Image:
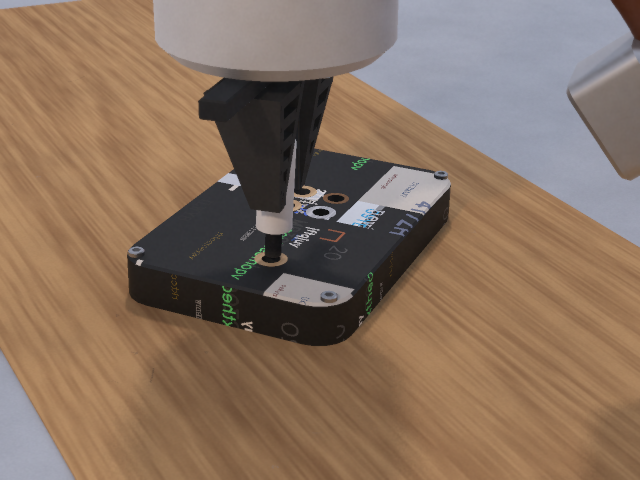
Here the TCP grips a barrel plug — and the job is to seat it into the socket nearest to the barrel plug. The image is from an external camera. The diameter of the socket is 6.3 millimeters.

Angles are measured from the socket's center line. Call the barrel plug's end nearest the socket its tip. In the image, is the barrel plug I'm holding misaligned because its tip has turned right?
No
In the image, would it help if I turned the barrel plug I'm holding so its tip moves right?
Yes
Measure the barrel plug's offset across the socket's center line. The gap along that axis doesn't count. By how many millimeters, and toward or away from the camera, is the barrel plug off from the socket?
1 mm away from the camera.
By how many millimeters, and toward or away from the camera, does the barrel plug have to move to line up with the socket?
1 mm toward the camera.
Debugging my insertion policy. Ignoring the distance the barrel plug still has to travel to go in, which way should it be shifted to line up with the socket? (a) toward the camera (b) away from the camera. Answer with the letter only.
a
